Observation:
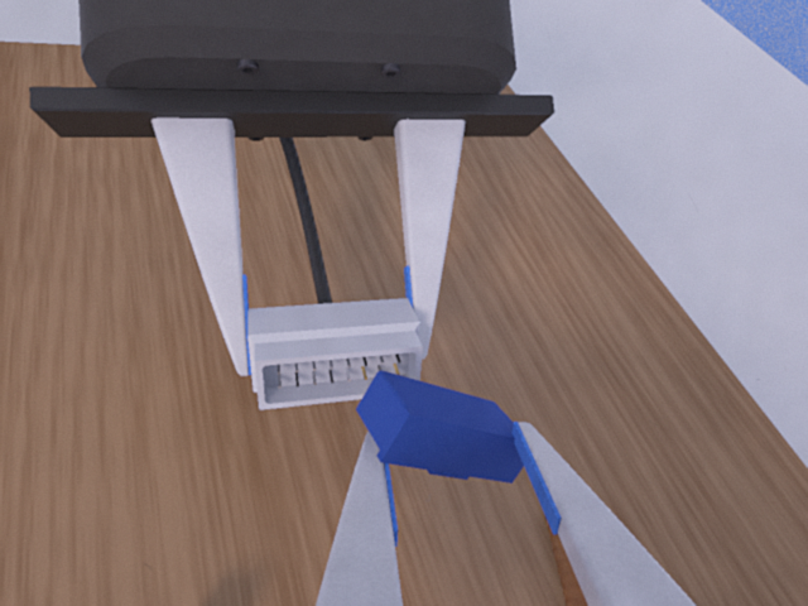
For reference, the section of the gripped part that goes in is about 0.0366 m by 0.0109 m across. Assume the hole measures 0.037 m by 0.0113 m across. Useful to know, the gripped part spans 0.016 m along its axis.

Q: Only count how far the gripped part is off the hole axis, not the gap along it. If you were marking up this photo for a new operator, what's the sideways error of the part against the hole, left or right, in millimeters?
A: Right, 17.8 mm

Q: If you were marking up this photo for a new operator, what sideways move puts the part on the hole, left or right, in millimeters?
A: Left, 17.8 mm

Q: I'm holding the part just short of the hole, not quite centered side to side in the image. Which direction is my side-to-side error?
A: Rightward.

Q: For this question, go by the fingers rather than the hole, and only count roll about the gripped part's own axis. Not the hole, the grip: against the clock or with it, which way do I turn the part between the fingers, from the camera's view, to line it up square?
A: against

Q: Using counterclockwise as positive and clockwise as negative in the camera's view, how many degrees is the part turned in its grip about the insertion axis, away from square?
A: -29°

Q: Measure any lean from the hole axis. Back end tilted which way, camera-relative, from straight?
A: Away from the camera.

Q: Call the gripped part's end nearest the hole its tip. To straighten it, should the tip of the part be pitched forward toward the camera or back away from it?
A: The tip should be pitched back away from the camera.

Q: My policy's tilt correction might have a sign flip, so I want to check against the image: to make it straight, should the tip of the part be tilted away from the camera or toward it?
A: The tip should be tilted away from the camera.

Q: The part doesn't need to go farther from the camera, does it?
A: No, it doesn't.

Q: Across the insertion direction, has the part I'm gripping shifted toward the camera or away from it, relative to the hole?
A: It has shifted away from the camera.

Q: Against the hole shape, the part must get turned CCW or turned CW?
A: CCW

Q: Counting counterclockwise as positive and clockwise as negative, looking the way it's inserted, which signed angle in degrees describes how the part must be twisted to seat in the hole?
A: 30°

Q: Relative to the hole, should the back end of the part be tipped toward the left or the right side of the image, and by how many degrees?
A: Toward the left side, 12 degrees
